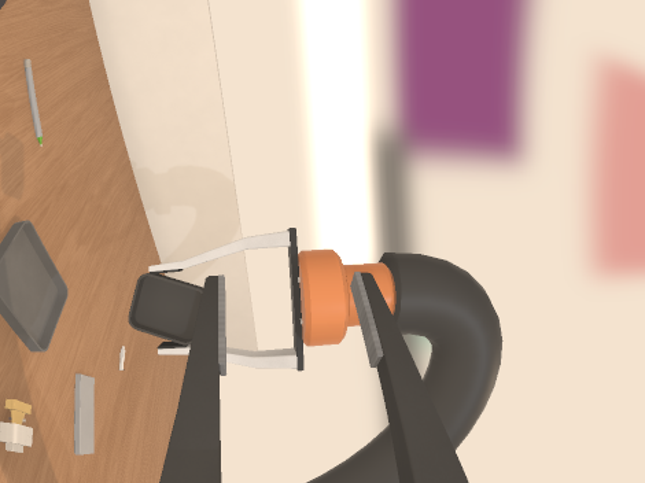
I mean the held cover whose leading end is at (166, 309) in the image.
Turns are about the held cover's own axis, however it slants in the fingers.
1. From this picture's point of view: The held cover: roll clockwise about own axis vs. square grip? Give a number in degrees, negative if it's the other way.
21
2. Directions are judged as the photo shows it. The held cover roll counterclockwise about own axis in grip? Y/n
No
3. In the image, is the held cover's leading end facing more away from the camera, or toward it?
Toward
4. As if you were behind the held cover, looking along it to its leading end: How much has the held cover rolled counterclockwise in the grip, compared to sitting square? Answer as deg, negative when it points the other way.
21
